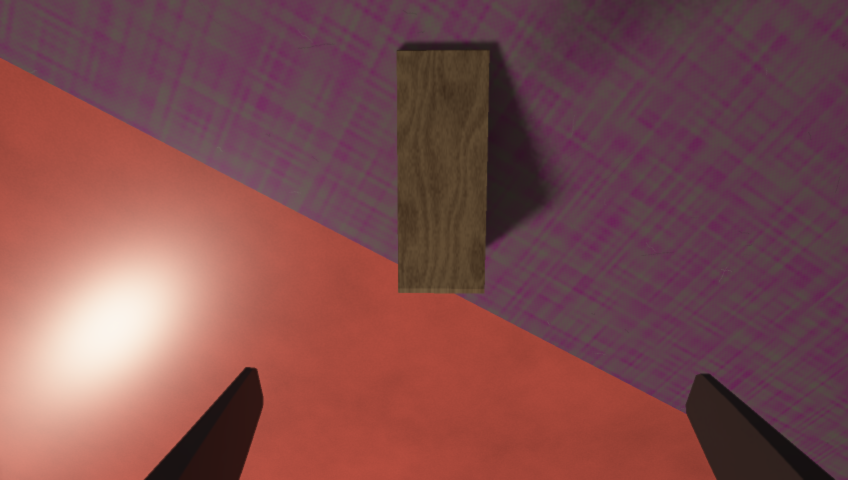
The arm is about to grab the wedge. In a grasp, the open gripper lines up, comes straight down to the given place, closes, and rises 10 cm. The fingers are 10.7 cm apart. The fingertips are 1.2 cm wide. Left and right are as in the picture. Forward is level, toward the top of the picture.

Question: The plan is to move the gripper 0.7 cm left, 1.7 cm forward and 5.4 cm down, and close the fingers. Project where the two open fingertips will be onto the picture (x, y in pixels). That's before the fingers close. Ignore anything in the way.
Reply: (284, 229) and (602, 231)

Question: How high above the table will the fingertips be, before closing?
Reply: 3.0 cm

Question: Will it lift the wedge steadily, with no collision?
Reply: No

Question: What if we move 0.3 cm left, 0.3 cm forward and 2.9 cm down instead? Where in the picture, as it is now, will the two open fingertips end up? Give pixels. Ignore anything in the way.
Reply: (281, 307) and (635, 310)

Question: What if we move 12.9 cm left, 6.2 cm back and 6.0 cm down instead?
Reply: (36, 383) and (281, 386)

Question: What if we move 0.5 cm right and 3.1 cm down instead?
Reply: (310, 311) and (658, 315)

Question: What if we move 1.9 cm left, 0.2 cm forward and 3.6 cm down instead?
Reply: (238, 295) and (576, 299)
